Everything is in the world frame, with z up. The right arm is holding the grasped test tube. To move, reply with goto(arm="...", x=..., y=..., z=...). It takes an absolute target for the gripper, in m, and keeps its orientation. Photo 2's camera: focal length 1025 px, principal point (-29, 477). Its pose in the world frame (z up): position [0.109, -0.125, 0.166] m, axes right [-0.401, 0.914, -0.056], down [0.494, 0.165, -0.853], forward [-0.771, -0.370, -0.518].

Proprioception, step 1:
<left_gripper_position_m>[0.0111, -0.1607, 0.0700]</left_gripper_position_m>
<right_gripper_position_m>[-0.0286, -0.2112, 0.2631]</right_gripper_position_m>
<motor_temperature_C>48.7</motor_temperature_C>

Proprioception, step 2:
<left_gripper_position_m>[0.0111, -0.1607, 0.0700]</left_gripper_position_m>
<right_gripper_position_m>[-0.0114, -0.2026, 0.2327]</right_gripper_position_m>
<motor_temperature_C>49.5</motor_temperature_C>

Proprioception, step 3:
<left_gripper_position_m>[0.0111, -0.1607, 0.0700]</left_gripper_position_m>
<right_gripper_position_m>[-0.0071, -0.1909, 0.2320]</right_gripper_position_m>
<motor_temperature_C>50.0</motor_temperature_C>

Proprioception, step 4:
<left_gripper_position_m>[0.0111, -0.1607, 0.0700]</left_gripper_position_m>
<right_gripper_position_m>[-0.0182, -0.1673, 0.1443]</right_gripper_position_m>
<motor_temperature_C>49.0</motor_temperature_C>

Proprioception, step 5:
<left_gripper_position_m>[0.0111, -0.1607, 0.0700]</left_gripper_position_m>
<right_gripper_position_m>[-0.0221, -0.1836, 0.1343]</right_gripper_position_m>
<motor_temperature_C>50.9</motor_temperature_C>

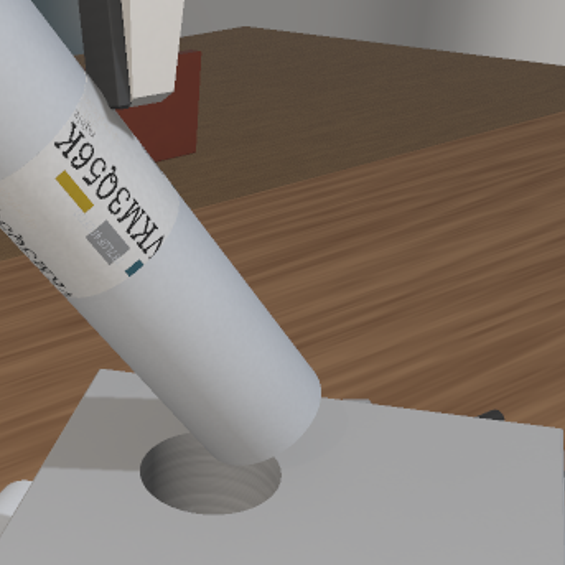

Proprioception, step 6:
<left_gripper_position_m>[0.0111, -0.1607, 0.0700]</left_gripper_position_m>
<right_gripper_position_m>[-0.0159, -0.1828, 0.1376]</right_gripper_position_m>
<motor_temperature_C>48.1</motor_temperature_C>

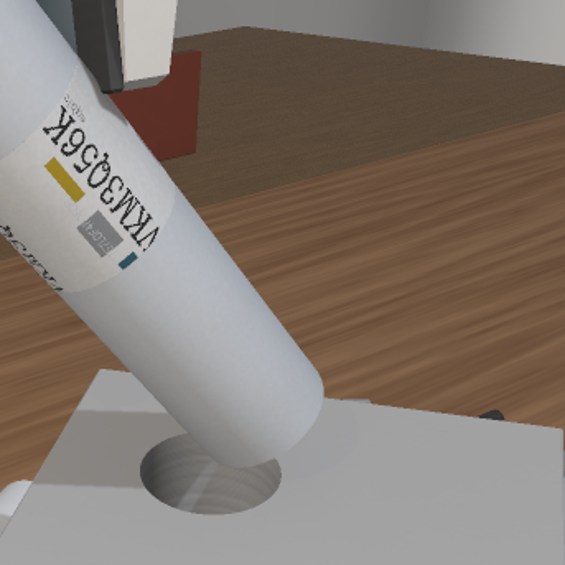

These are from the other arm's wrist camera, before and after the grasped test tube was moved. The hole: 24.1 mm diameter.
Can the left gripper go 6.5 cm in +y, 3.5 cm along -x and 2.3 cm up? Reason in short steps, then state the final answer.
Now at [0.0111, -0.1607, 0.0700]
Move by [-0.0350, 0.0650, 0.0230]
x: 0.0111 - 0.0350 = -0.0239
y: -0.1607 + 0.0650 = -0.0957
z: 0.0700 + 0.0230 = 0.0930
Answer: goto(arm="left", x=-0.0239, y=-0.0957, z=0.0930)
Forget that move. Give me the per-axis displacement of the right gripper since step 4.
[0.0023, -0.0155, -0.0067]
